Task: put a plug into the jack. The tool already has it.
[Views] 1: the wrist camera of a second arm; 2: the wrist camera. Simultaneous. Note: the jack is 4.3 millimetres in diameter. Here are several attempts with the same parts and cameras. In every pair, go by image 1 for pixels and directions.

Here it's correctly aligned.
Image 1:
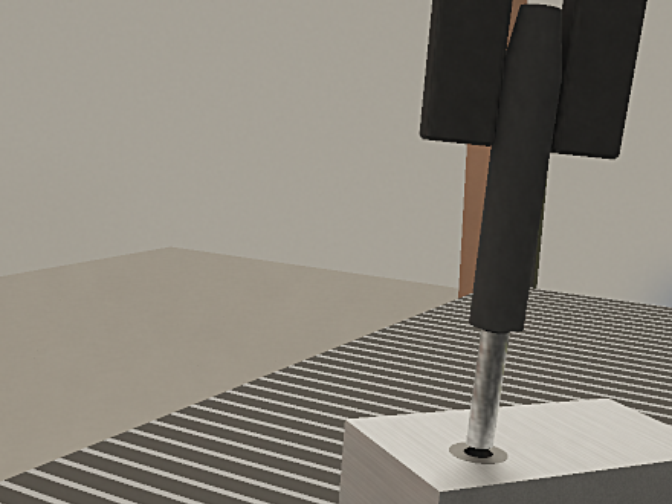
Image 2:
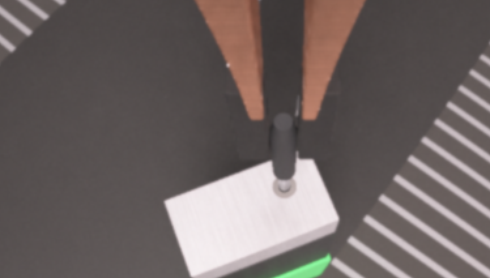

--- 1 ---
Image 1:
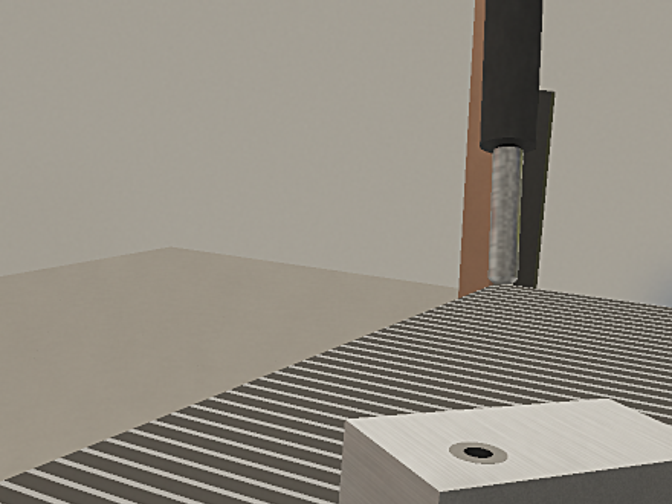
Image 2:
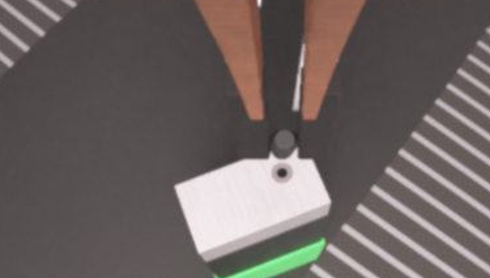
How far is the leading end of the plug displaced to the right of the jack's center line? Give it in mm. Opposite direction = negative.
+0.1
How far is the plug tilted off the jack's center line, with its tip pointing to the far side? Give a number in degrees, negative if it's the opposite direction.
-17
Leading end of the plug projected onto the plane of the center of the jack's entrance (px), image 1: (479, 452)
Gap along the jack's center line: 24.7 mm

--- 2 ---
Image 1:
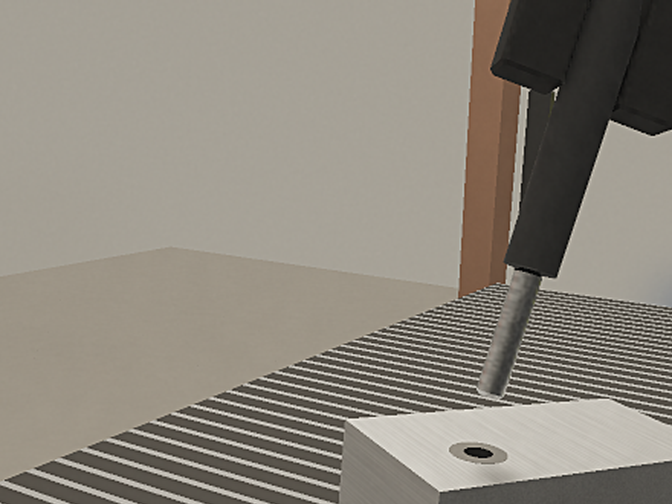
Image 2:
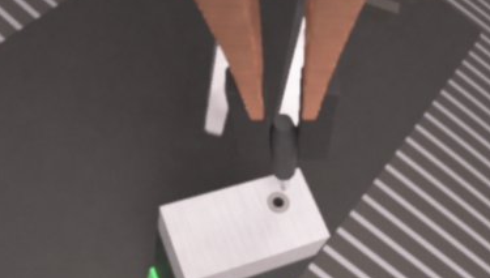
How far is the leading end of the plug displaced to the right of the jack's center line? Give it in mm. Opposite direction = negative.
+0.3
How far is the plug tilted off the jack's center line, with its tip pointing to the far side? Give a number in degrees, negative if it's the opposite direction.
-12
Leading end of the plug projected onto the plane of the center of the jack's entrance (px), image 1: (479, 458)
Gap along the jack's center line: 9.3 mm
